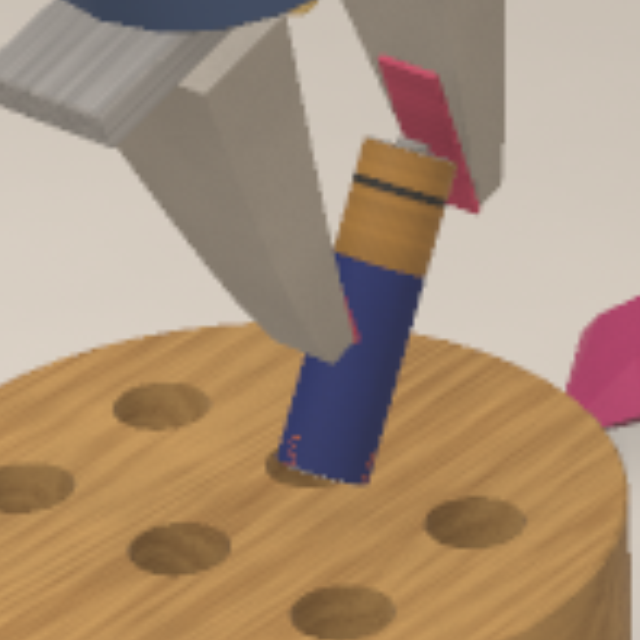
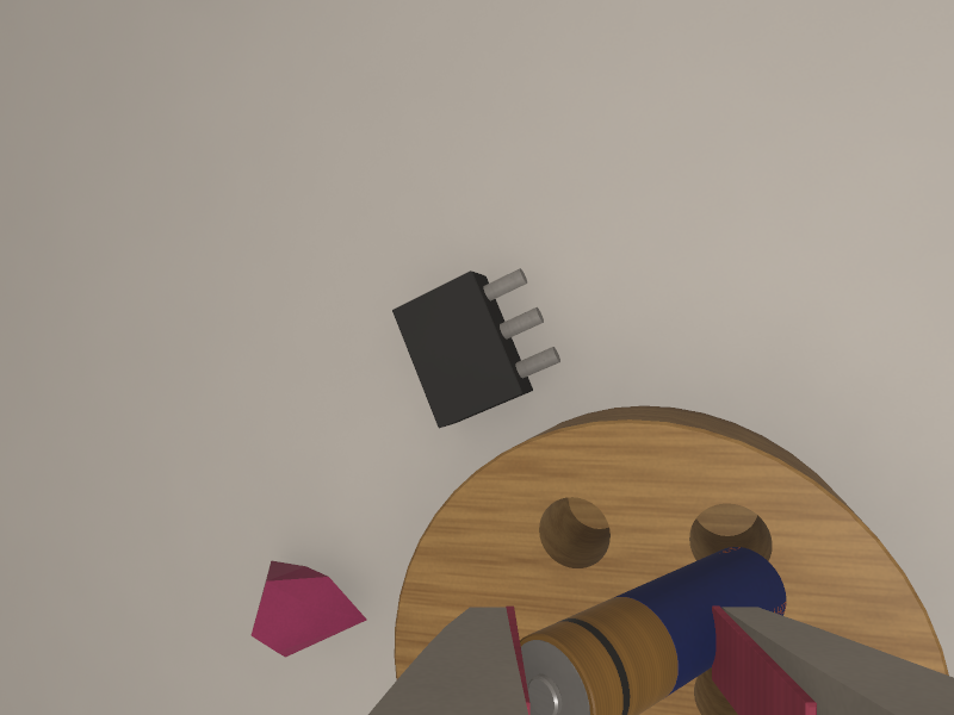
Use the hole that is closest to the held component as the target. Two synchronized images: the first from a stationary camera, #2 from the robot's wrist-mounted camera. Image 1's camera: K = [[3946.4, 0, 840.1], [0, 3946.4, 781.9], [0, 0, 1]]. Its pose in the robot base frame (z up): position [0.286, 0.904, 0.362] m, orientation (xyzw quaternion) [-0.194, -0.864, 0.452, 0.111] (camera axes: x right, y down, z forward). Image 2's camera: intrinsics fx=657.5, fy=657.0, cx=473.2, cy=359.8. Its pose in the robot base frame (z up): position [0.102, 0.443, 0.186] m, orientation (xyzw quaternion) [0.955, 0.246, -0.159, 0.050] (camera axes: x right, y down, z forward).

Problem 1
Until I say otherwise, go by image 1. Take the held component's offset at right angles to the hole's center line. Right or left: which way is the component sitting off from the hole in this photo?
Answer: left

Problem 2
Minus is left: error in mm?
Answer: -1.7 mm

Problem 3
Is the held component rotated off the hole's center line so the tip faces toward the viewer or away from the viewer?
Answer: toward
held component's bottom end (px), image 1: (321, 473)
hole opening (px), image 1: (342, 612)
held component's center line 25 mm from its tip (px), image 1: (366, 312)
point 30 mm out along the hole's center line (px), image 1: (331, 442)
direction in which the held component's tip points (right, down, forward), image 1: [-0.28, 0.95, 0.14]
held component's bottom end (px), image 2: (745, 587)
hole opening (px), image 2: (730, 542)
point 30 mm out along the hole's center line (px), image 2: (737, 591)
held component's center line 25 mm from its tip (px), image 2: (663, 632)
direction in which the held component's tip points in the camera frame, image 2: [0.76, -0.04, 0.65]
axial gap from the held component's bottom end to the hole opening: 25.2 mm
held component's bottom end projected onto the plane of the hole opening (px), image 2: (738, 546)
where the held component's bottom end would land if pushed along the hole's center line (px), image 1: (331, 615)

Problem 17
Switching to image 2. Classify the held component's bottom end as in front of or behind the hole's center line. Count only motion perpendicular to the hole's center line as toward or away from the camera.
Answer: behind

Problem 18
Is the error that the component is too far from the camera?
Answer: Yes
